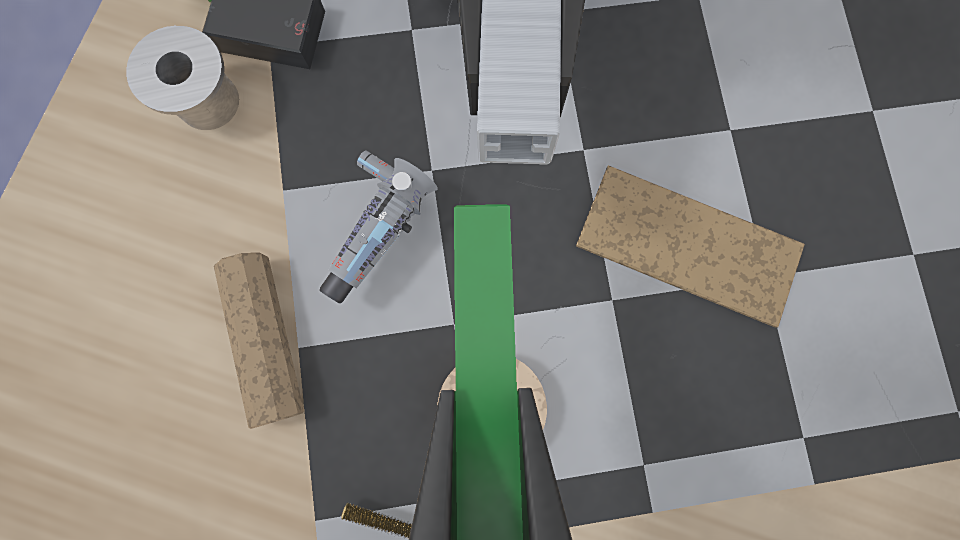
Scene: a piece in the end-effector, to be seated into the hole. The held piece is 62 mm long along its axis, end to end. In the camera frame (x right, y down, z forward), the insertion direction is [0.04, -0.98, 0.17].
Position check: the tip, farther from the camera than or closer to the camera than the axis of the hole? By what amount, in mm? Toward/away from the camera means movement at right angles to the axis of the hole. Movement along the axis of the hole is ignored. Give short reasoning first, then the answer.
Tip at [481, 213], hole at [516, 149]
Gap along the axis ≈ 13.1 mm
Pushed straight in, it lands at [484, 150]
Its miss has a component of 1.5 px farther from the camera
Scale that way ≈ 2.06 px/mm
Offset = 1.5 / 2.06 = 0.7 mm
Final answer: 0.7 mm farther
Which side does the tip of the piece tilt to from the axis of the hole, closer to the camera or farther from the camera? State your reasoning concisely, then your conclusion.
If it were straight, the piece would be seen about 74° from end-on
It's seen about 68° from end-on
Its back end leans 74 - 68 = 6° closer to the camera, so its tip points farther from the camera
Final answer: Farther
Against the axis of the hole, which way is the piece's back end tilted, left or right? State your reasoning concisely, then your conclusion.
Tip at [481, 213]
50 mm back along its center line: [488, 491]
If it were straight, that would be at [471, 486]
The difference has a component of 17.8 px right
At about 5.78 px/mm, that's 17.8 / 5.78 = 3.1 mm
Its back end leans asin(3.1 / 50) = 4° that way, so its tip points left
Final answer: Right
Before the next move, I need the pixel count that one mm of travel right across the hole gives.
5.1
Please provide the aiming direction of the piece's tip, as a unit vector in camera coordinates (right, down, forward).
[-0.03, -0.96, 0.26]
